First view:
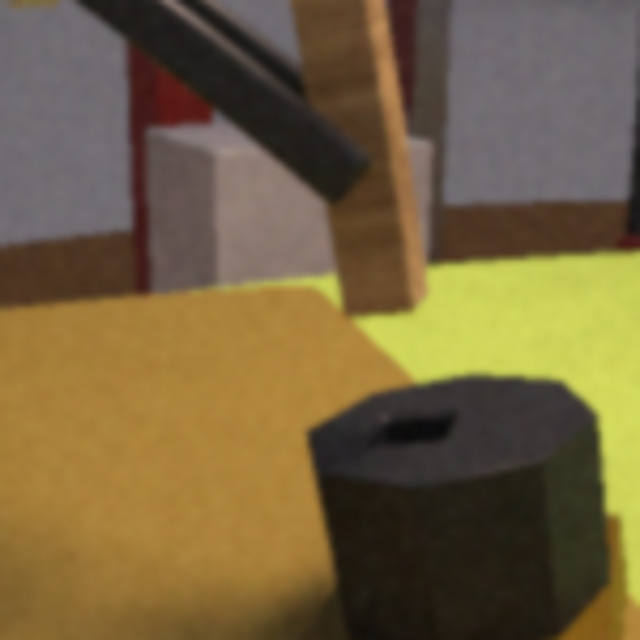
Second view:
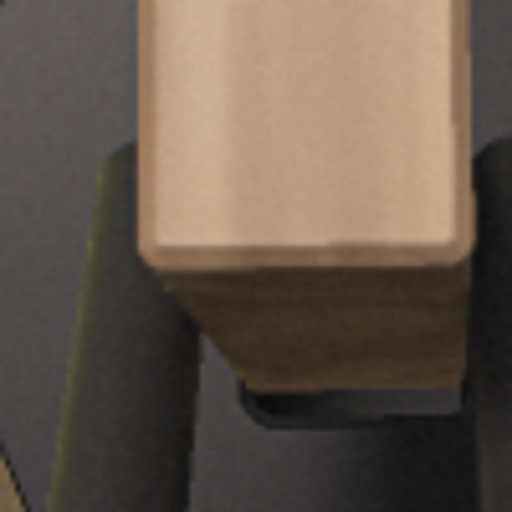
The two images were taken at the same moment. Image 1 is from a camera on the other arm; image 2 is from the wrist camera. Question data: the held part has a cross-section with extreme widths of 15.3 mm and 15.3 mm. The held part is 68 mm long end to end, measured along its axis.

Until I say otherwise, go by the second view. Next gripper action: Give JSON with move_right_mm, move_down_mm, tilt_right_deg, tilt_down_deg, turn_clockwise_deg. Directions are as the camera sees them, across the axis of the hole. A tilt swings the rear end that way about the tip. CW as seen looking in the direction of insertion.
{"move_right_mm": 0.1, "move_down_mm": -0.6, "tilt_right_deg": 1, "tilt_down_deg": 2, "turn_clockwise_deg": 0}
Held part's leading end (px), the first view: (387,307)
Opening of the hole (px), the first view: (411,428)
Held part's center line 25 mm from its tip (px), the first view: (369,190)
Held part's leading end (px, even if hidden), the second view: (352,280)
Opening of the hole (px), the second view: (359,306)
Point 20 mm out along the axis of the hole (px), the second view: (355,281)
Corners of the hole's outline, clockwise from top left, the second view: (249,199), (467,196), (470,414), (251,416)
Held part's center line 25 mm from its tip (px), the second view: (338,230)
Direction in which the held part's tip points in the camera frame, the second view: [0.04, 0.17, 0.99]
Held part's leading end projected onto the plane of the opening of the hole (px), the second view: (359,314)
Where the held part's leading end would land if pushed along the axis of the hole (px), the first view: (408,428)
